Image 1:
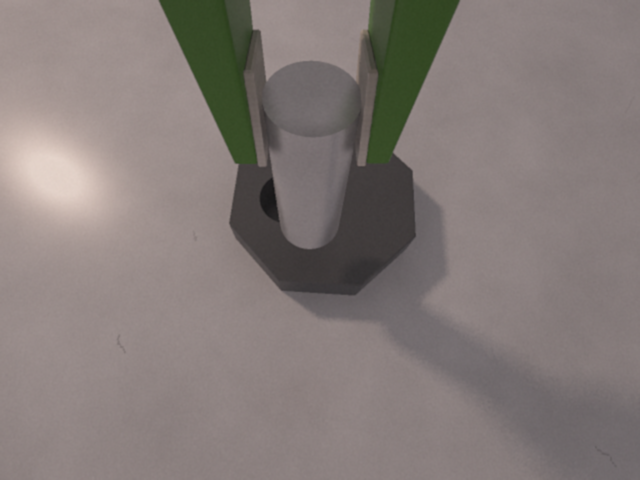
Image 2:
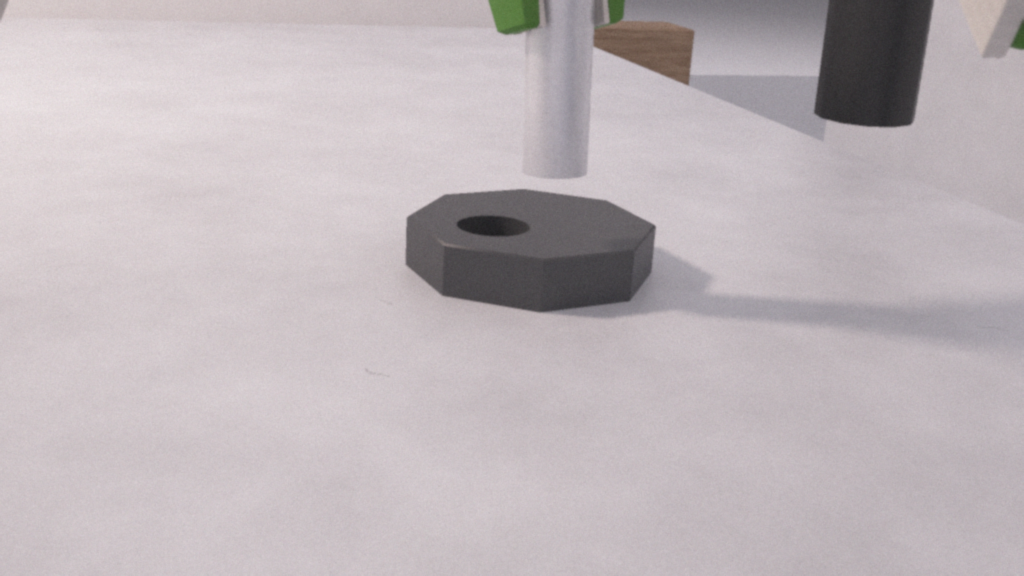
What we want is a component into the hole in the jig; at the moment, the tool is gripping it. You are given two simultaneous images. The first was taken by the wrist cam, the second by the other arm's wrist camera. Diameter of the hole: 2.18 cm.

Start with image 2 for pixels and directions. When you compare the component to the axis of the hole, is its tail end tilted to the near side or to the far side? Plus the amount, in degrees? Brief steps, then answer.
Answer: Bottom at [554, 171]
30 mm back along its center line: [558, 62]
If it were straight, that would be at [561, 63]
The difference has a component of 0.3 px to the far side
At about 0.54 px/mm, that's 0.3 / 0.54 = 0.6 mm
Its tail end leans asin(0.6 / 30) = 1° that way, so its bottom points to the near side
Final answer: far side, 1 degree
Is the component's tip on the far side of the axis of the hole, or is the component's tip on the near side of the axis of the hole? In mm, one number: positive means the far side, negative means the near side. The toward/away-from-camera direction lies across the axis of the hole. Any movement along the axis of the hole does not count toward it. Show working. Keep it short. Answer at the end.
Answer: Image 2: bottom at [554, 171], hole at [493, 225]
Image 1: bottom at [309, 221], hole at [288, 197]
Let g be the gap along the axis, d the offset away from image 2's camera, and s the offset to the right in image 2
s ≈ 16.6 mm
In image 2 it looks 15.8 mm out along the axis: 0.96 g + 0.28 d - 0.01 s = 15.8
In image 1 it looks 6.3 mm across the axis (right is positive): 0.58 d + 0.81 s = 6.3
Solving: g = 20.2 mm, d = -12.3 mm
Final answer: -12.3
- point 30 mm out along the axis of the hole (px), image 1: [284, 151]
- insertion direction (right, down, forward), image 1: [-0.05, 0.36, 0.93]
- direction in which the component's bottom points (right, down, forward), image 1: [-0.04, 0.40, 0.92]
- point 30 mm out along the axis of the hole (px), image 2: [498, 125]
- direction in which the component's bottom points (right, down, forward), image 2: [-0.02, 0.95, 0.31]
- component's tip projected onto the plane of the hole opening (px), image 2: [549, 241]
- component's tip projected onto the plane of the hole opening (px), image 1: [308, 244]
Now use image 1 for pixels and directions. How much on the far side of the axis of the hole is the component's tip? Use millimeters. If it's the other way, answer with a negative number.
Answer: -19.3
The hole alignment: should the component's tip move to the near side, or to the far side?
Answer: far side
